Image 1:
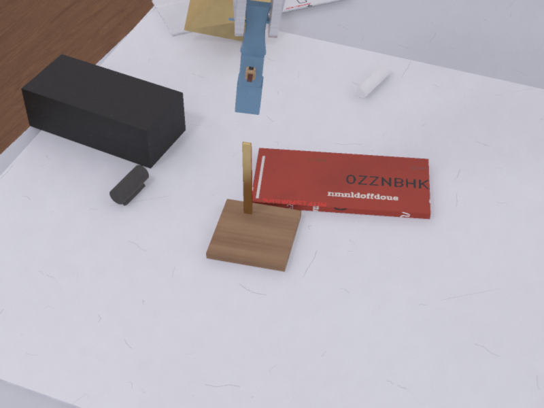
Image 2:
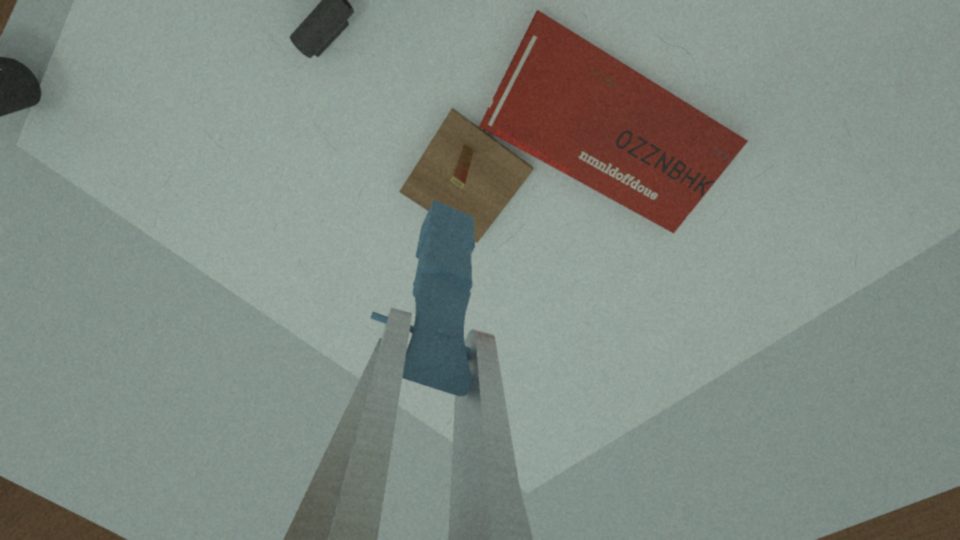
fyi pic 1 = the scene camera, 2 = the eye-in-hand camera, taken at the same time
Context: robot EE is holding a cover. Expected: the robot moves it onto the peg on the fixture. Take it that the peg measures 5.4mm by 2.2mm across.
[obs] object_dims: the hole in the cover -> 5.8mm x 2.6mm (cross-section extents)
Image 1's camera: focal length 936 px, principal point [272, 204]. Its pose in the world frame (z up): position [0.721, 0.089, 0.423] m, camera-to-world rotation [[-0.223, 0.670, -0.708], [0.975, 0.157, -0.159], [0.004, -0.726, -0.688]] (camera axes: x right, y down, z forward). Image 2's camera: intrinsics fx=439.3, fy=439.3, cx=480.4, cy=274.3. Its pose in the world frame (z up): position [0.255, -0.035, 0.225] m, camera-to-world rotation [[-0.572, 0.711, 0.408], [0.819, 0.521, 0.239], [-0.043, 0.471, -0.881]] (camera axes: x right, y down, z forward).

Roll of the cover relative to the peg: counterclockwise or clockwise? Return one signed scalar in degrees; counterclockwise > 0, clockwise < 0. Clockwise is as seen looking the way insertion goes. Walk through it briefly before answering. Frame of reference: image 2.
Across its leading end, its midline runs from [426, 213] to [467, 231]
Matched to the peg, that would run from [428, 211] to [465, 233]
So it's rolled about 9° counterclockwise
So: 9

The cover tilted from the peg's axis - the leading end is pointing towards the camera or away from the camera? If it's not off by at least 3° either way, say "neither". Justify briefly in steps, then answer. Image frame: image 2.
If it were straight, the cover would be seen about 22° from end-on
It's seen about 24° from end-on
Its back end leans 24 - 22 = 2° away from the camera, so its leading end points towards the camera
So: neither

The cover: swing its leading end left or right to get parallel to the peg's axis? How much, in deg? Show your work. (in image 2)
Leading end at [447, 222]
50 mm back along its center line: [440, 315]
If it were straight, that would be at [422, 305]
The difference has a component of 20.0 px right
At about 4.53 px/mm, that's 20.0 / 4.53 = 4.4 mm
Its back end leans asin(4.4 / 50) = 5° that way, so its leading end points left
So: 5° right

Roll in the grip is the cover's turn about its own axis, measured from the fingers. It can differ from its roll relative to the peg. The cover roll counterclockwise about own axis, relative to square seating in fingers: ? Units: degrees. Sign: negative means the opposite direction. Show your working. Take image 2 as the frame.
Across its leading end, its midline runs from [426, 213] to [467, 231]
Square in the fingers, that would run from [426, 215] to [468, 229]
So it's rolled about 6° clockwise
So: -6

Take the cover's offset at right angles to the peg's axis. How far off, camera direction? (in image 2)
4.3 mm too far from the camera.
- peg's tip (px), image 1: [246, 142]
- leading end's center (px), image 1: [247, 107]
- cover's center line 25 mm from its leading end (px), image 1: [251, 72]
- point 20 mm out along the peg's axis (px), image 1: [246, 116]
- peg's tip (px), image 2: [457, 183]
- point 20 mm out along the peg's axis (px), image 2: [451, 200]
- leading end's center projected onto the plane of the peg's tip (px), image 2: [455, 194]
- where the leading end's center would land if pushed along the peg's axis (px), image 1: [248, 147]

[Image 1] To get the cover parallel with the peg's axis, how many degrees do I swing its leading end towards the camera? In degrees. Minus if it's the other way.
1
